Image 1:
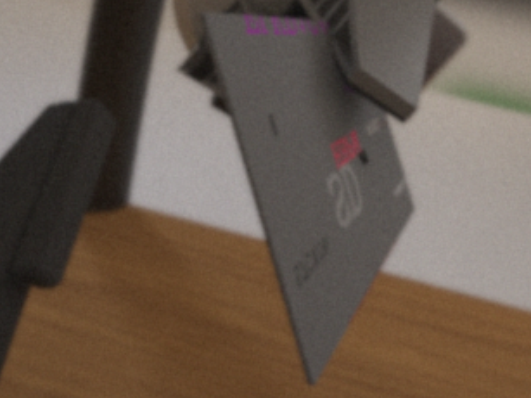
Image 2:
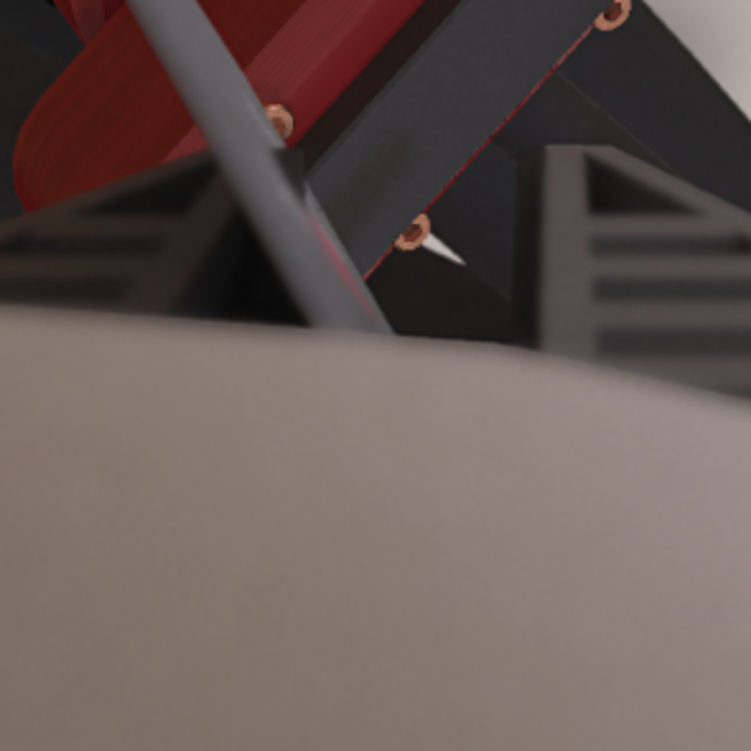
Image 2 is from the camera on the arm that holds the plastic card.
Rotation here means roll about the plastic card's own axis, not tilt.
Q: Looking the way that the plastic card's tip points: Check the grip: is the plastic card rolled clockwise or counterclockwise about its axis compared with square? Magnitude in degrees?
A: 30 deg counterclockwise
